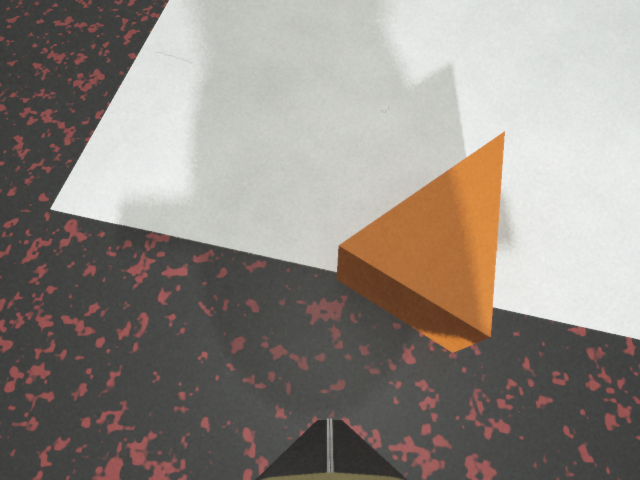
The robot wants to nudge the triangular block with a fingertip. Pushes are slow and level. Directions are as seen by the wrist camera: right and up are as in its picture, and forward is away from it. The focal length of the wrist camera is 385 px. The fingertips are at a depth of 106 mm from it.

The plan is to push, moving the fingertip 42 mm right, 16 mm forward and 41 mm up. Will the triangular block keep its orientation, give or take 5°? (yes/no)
no
